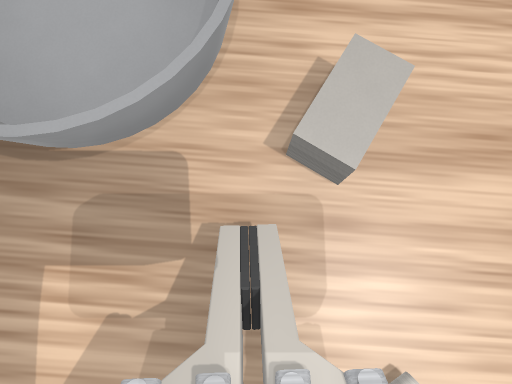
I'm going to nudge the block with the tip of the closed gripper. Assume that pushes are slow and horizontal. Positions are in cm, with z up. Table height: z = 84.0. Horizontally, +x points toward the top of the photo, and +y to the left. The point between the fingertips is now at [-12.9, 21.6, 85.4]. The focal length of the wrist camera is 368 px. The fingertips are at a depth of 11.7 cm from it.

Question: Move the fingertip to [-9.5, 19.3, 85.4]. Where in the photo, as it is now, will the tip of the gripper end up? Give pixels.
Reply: [318, 145]

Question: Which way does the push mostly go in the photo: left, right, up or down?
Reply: up

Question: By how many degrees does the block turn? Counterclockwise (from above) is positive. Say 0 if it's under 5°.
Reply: 0
